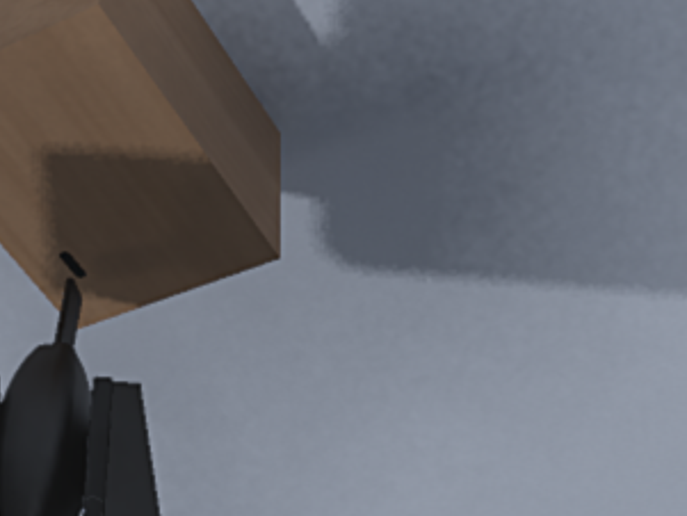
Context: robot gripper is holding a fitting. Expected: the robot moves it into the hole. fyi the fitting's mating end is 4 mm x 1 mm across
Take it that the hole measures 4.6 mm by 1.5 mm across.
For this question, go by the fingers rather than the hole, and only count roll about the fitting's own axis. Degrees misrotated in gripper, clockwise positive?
-17°

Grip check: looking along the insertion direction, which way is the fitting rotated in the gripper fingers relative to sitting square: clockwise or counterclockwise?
Counterclockwise

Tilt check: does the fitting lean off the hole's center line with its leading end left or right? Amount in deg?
0°

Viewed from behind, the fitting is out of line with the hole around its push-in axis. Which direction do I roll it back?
Counterclockwise

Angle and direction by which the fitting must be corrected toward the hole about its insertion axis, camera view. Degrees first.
15° counterclockwise

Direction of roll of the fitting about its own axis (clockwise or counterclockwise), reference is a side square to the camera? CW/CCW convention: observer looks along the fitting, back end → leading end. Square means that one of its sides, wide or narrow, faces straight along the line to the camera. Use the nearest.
counterclockwise

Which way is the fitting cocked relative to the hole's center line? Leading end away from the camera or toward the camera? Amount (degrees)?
toward, 1°
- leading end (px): (74, 288)
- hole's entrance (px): (72, 264)
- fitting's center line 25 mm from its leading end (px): (38, 481)
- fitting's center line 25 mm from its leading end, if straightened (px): (38, 478)
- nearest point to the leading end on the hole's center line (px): (69, 281)
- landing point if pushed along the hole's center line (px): (77, 272)
